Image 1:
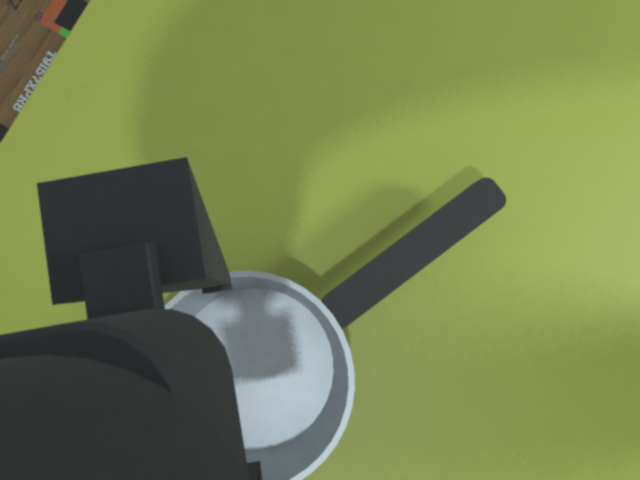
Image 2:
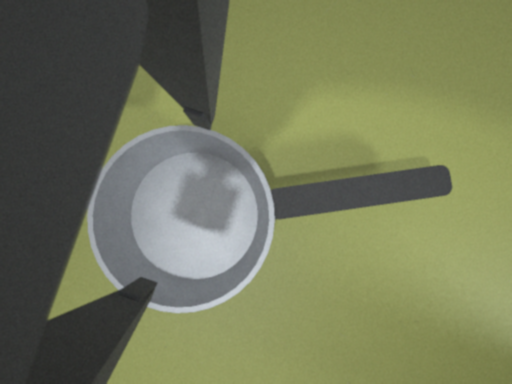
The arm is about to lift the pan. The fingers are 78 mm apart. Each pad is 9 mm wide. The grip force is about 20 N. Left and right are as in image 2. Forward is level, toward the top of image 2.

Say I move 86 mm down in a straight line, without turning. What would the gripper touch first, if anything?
The pan
